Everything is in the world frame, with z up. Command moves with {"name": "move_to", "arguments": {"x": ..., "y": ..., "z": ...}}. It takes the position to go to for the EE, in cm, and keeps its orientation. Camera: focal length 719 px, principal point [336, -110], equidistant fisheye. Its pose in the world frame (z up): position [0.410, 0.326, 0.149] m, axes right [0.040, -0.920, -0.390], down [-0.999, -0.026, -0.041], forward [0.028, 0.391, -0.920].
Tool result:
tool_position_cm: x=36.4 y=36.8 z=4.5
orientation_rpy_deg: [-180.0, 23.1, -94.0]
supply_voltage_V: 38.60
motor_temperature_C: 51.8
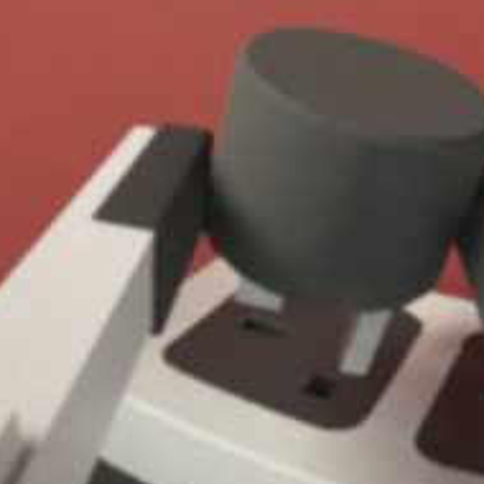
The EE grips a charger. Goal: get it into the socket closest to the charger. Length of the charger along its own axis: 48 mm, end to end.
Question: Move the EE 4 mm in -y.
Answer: {"name": "move_to", "arguments": {"x": 36.4, "y": 36.4, "z": 4.5}}
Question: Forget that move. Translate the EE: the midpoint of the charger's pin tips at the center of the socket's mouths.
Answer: {"name": "move_to", "arguments": {"x": 35.1, "y": 37.1, "z": 3.7}}
